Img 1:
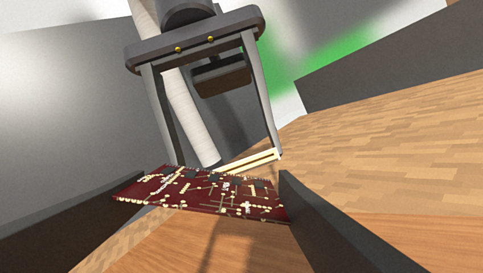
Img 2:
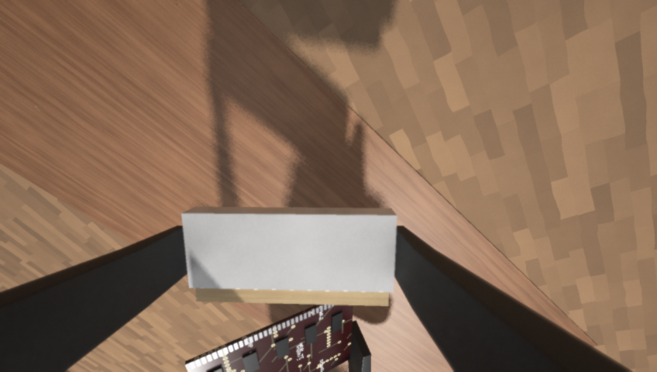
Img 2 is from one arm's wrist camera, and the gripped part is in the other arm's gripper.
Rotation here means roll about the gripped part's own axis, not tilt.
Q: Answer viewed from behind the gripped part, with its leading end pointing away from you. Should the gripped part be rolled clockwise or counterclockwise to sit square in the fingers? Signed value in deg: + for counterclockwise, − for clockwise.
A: +9
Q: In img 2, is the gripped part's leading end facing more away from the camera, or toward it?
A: Toward
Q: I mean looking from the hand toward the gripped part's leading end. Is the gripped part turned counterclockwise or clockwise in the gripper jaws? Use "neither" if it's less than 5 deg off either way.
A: Clockwise
